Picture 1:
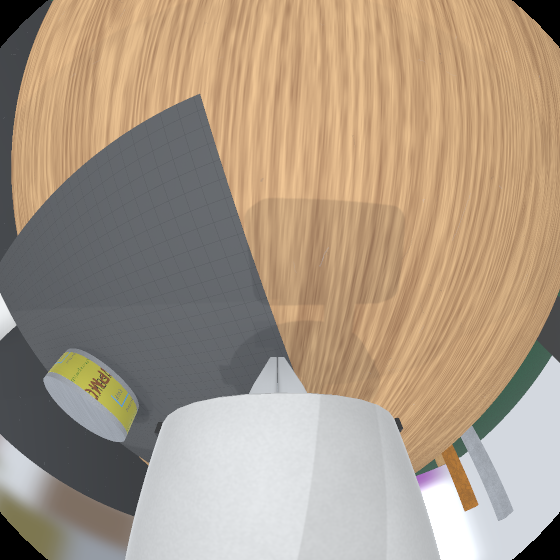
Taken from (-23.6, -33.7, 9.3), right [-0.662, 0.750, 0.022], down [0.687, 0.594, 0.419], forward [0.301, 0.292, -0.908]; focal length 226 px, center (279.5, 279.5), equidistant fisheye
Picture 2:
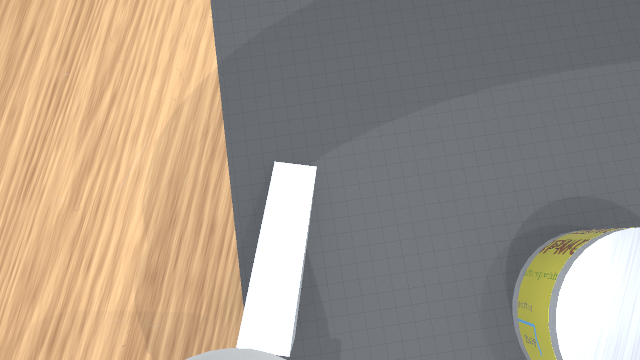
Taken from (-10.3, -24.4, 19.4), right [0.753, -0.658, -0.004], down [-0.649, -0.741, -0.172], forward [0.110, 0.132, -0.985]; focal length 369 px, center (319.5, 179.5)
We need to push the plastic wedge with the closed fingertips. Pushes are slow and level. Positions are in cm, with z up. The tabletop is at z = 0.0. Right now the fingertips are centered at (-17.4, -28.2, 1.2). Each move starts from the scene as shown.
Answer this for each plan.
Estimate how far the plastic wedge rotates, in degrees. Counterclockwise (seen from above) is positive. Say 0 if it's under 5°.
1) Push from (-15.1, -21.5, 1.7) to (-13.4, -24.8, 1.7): 19
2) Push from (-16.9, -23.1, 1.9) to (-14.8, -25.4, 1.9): 16
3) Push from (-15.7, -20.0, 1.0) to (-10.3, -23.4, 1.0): -37
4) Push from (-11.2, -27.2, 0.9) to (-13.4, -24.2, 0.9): -18
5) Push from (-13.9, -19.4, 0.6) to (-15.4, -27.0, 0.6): 26
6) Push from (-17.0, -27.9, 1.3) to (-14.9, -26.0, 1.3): 0
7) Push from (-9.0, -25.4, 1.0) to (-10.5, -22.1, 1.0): 20
